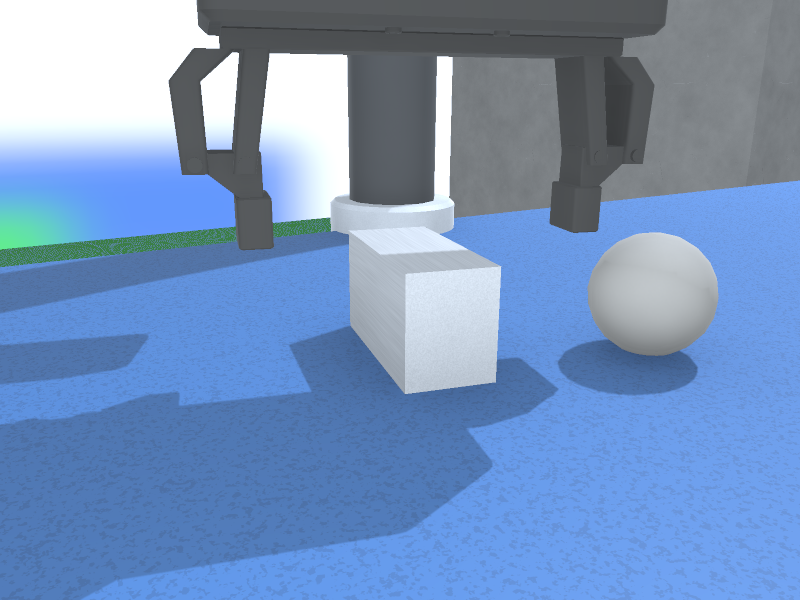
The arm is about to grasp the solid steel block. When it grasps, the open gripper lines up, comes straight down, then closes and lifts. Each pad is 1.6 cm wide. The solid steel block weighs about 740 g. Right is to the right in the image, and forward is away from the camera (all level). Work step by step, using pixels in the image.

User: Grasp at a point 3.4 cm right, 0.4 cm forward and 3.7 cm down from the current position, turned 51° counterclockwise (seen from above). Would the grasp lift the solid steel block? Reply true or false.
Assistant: Open fingertips: (470, 382) and (544, 294)
Their height above the table: 0.9 cm
Way in: clear.
The fingers overlap it by 3.2 cm from their tips.
They meet a corner or a slope.
That's too steep for friction to hold.
Answer: false
